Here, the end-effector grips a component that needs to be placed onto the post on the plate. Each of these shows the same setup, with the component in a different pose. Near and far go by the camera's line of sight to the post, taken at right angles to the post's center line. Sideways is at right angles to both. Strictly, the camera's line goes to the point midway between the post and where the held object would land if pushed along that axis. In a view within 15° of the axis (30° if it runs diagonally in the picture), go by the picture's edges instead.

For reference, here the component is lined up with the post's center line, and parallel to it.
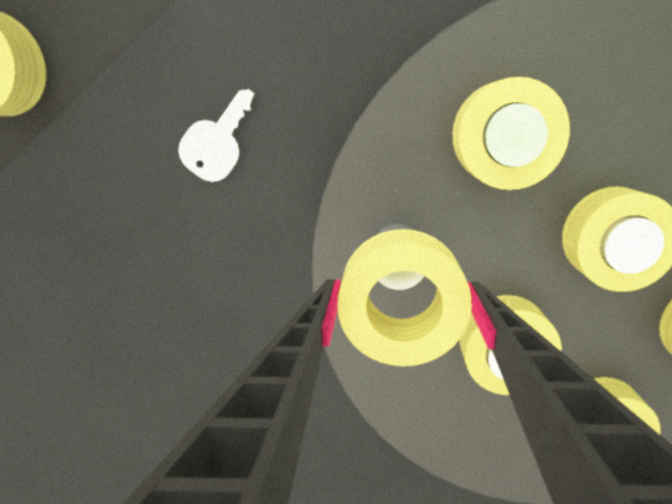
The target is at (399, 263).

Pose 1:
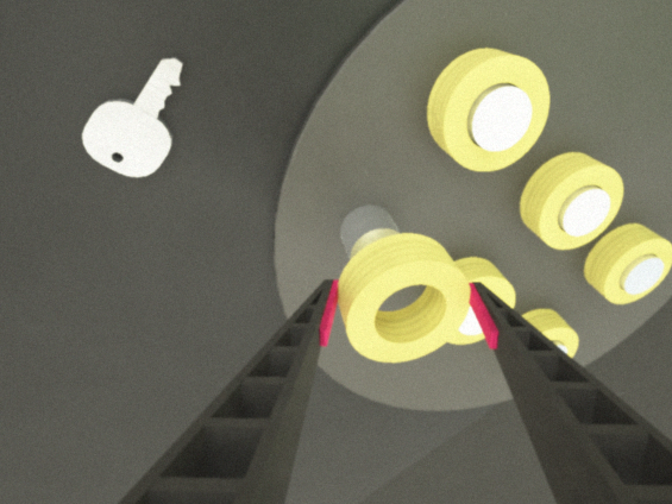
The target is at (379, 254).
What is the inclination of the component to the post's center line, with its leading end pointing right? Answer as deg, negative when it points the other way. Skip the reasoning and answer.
0
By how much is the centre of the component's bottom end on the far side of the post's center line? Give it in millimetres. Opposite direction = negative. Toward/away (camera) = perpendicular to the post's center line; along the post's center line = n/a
0
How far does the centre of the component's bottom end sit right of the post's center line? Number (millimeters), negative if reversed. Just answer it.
0
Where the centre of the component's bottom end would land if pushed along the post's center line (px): (379, 252)
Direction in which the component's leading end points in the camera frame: [-0.28, -0.50, 0.82]

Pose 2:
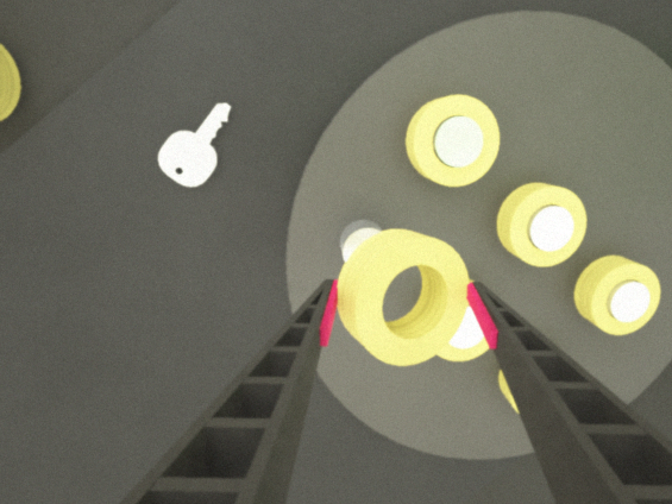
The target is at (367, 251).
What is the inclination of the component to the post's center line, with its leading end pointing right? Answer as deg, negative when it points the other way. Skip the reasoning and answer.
-17
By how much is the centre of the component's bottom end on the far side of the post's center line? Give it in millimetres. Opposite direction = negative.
-2
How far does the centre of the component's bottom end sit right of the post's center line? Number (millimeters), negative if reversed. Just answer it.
3
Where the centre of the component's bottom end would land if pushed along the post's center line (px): (370, 246)
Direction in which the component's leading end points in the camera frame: [-0.45, -0.15, 0.88]

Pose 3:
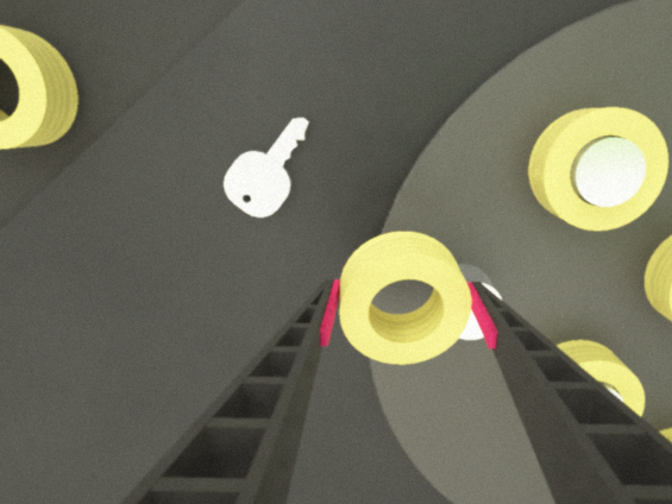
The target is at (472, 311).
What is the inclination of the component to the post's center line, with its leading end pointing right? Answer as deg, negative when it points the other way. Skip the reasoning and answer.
-2
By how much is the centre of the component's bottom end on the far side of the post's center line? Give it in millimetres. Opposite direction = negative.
-21
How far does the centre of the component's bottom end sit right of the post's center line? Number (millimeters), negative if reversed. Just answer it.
-24
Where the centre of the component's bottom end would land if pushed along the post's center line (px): (399, 281)
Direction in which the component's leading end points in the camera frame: [-0.08, -0.41, 0.91]

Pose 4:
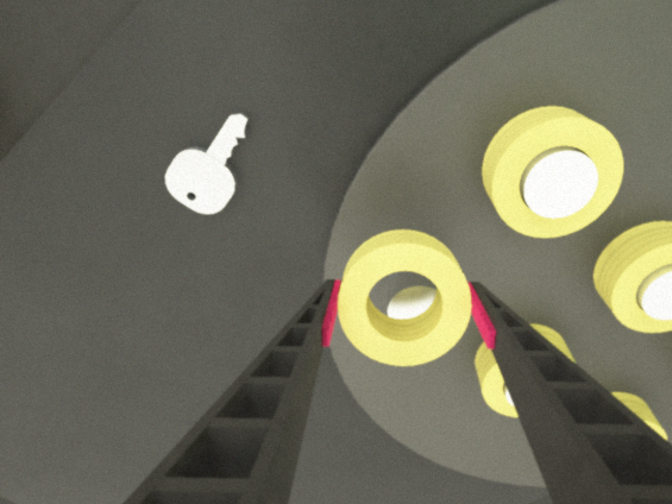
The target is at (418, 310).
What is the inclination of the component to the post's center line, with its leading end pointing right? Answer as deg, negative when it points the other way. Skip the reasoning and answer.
-1
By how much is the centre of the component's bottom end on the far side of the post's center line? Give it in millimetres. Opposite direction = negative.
-17
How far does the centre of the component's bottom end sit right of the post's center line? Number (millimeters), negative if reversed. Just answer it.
-5
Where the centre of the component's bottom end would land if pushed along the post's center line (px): (401, 278)
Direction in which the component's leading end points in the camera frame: [0.00, -0.26, 0.97]

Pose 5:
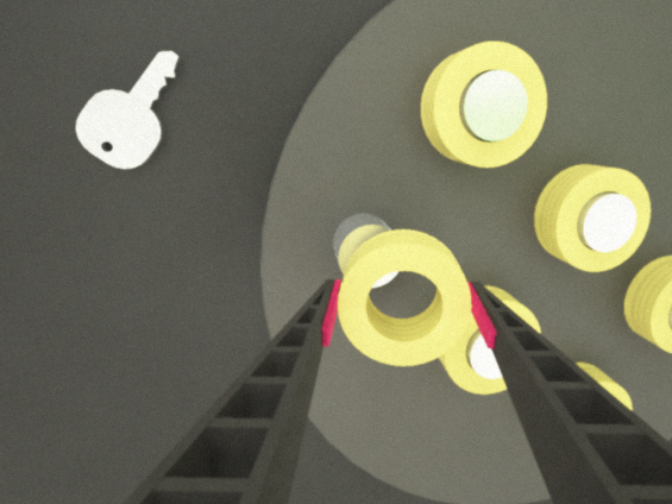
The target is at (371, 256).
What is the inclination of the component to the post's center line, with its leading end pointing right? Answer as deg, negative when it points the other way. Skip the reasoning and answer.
12
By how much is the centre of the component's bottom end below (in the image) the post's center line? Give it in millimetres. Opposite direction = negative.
11
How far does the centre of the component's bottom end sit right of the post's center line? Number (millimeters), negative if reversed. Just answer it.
11
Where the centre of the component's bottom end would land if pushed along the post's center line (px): (399, 282)
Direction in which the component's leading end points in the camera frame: [0.00, -0.26, 0.97]

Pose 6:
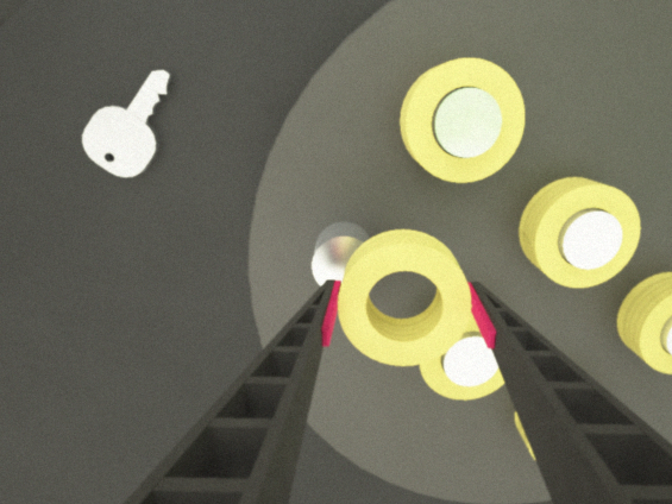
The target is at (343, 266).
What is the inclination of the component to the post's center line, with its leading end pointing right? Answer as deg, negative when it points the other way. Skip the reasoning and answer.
5
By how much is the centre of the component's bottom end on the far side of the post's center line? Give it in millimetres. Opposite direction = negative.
8
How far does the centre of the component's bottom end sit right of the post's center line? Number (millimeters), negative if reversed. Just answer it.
21
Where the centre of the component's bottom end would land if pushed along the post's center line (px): (398, 275)
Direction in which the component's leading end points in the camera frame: [0.00, -0.26, 0.97]

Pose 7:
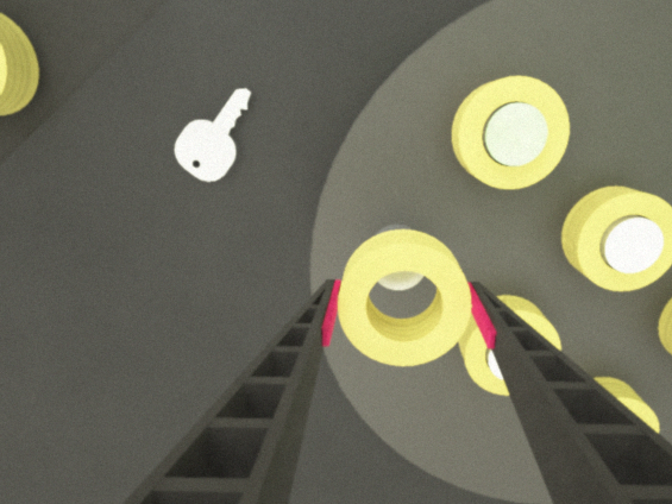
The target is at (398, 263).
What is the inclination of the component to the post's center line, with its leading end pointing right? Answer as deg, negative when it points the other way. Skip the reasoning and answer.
1
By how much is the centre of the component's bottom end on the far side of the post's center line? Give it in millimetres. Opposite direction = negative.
0
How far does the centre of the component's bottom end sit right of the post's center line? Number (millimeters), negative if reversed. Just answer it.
0
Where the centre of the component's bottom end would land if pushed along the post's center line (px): (399, 264)
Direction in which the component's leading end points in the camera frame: [0.00, -0.26, 0.97]
